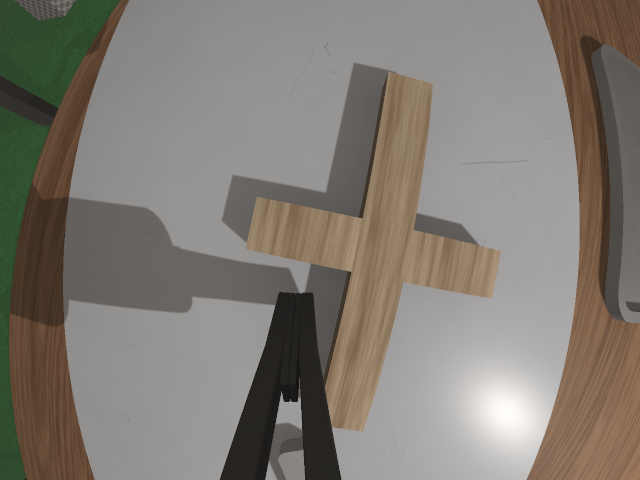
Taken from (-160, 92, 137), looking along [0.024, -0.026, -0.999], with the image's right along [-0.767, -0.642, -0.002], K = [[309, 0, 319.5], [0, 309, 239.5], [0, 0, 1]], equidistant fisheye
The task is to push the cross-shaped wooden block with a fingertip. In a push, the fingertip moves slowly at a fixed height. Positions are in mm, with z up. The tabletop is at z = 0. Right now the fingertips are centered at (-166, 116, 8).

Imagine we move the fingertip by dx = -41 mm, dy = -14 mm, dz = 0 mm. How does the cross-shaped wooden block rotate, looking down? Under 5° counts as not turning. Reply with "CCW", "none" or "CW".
CCW

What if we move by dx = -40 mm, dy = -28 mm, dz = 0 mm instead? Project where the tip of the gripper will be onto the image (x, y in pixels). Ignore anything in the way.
(408, 311)
